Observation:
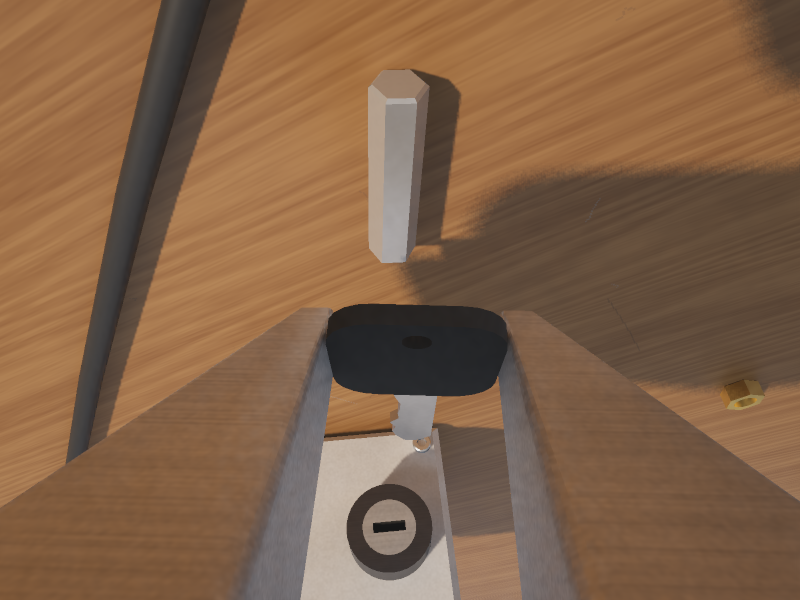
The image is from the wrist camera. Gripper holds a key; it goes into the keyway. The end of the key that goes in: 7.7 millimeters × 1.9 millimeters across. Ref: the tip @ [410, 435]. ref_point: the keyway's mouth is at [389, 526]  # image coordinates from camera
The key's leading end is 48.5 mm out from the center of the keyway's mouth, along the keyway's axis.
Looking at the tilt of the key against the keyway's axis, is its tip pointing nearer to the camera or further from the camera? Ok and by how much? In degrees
6° further

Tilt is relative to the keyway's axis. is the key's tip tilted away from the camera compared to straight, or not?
yes

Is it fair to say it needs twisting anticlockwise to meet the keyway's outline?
Yes

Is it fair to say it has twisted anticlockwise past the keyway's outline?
No

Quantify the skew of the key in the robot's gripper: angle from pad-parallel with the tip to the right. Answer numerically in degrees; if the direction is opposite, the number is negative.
-2

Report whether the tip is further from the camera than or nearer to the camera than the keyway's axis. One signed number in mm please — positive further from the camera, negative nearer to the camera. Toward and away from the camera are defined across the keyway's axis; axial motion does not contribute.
4

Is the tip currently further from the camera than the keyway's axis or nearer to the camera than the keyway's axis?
further

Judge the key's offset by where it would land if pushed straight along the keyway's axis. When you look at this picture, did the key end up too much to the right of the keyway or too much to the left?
right
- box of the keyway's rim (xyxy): [372, 519, 406, 533]
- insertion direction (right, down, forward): [0.01, 0.57, 0.82]
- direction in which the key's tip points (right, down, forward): [-0.01, 0.49, 0.87]
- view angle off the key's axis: 17°
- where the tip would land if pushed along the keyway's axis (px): [408, 508]
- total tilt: 6°
